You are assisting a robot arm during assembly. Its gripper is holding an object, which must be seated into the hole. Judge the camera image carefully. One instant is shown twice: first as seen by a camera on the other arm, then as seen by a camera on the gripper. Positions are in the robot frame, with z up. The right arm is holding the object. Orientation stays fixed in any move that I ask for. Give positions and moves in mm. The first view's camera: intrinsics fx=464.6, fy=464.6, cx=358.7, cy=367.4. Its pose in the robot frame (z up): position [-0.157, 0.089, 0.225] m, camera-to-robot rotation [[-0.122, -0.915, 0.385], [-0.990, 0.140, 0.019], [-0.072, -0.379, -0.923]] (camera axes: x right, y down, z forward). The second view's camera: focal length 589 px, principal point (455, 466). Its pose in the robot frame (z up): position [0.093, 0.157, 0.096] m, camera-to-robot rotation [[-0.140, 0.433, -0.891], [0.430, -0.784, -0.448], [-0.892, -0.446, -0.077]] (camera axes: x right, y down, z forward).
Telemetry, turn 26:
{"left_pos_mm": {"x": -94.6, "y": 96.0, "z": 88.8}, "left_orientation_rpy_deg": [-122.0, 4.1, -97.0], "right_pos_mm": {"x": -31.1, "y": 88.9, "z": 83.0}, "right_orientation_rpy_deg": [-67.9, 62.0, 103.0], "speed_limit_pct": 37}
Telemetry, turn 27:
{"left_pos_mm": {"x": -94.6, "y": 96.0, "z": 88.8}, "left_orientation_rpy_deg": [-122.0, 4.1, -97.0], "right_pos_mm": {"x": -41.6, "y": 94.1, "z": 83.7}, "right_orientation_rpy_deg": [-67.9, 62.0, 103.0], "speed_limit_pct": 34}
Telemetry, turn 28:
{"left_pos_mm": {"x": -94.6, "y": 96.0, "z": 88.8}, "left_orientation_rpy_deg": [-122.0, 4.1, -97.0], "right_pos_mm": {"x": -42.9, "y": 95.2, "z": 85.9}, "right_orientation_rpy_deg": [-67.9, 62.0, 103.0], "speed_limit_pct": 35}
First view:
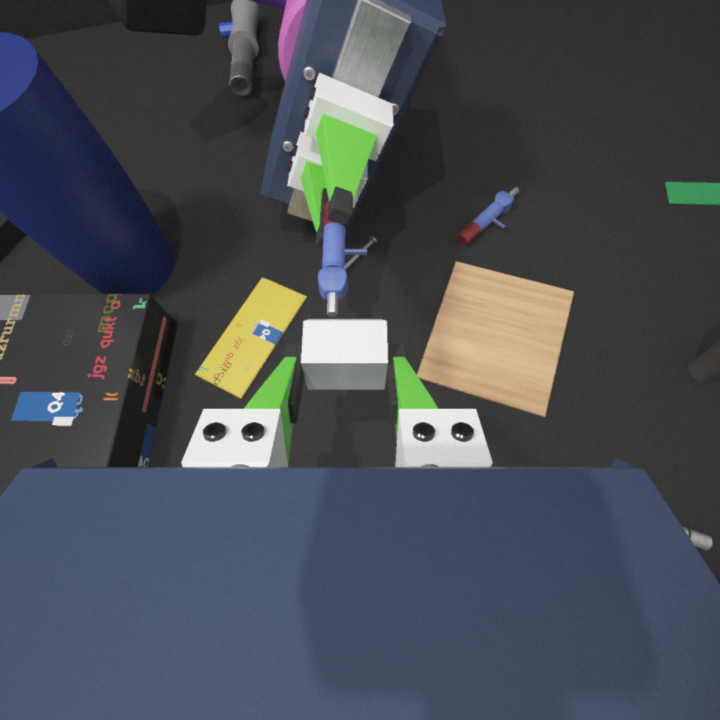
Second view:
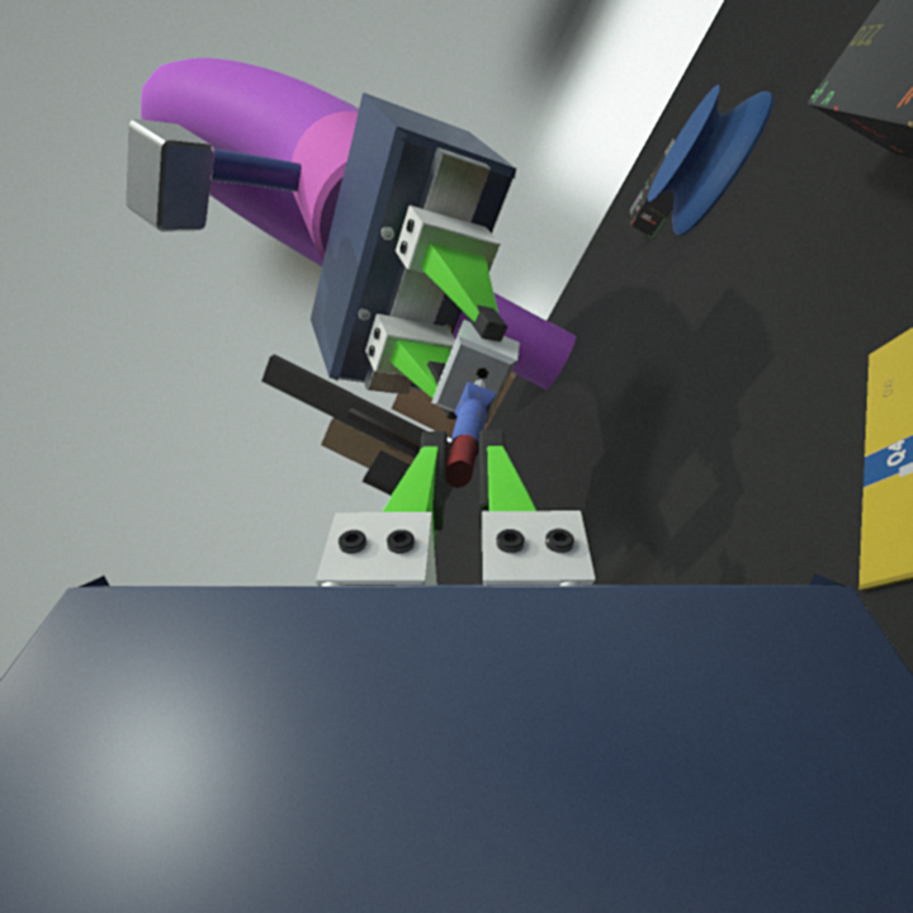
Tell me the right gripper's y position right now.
95.2 mm
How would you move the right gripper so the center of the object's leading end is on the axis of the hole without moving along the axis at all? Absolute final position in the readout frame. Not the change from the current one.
{"x": -42.9, "y": 95.2, "z": 85.9}
